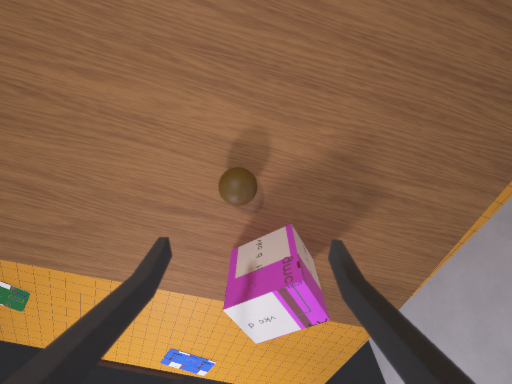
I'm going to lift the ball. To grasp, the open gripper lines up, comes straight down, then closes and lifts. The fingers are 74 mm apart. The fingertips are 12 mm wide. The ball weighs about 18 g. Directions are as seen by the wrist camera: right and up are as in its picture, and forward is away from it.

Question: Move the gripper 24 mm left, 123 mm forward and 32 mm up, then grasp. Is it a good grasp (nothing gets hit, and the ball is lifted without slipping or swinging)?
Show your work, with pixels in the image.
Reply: Open fingertips: [191, 185] and [266, 186]
Their height above the table: 20 mm
Way in: clear.
The fingers overlap it by 19 mm from their tips.
Width at the pads: 37 mm
Once gripped, the pads press on it head-on.
Weight: about 18 g
Center of mass: [238, 186], 1 mm horizontally from the middle of where it's gripped
The pads can hold that.
Answer: Yes.

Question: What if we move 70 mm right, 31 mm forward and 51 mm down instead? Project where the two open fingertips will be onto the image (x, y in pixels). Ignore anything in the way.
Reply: [306, 320] and [430, 322]

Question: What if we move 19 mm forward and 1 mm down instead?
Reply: [183, 240] and [318, 243]

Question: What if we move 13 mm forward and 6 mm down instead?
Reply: [179, 252] and [322, 255]

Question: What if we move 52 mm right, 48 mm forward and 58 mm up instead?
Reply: [273, 143] and [384, 145]

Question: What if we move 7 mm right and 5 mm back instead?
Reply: [181, 249] and [347, 252]

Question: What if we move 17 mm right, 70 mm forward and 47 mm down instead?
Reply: [226, 287] and [323, 289]

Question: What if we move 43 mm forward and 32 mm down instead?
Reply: [194, 280] and [309, 282]

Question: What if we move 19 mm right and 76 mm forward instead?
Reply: [229, 224] and [323, 226]
